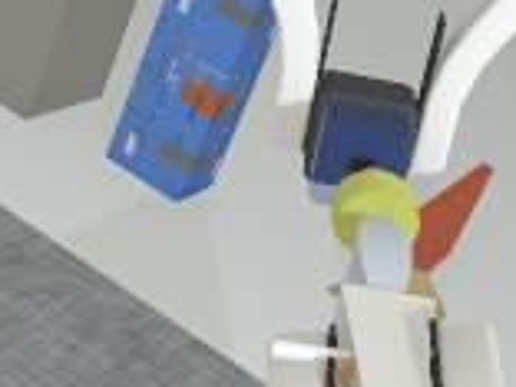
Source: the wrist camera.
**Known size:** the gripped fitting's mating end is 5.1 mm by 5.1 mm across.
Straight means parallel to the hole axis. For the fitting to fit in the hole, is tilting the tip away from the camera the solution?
No
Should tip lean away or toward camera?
toward
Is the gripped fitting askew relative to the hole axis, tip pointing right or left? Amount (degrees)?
left, 1°
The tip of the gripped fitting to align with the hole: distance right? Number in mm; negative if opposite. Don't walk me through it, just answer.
-2.1
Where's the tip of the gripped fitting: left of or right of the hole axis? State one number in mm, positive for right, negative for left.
2.1
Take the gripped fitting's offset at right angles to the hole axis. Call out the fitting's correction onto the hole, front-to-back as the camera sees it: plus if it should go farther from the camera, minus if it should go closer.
+7.5 mm
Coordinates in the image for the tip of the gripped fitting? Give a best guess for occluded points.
(373, 180)
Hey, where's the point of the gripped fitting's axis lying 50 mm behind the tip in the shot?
(382, 306)
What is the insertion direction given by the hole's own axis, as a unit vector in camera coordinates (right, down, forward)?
[-0.11, -0.42, 0.90]
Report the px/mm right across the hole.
5.1
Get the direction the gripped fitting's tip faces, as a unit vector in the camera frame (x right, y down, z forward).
[-0.13, -0.35, 0.93]
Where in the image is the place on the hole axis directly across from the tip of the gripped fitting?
(362, 219)
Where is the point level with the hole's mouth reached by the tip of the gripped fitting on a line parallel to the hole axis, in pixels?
(370, 134)
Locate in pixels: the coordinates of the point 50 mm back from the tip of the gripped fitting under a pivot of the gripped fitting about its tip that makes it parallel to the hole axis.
(379, 327)
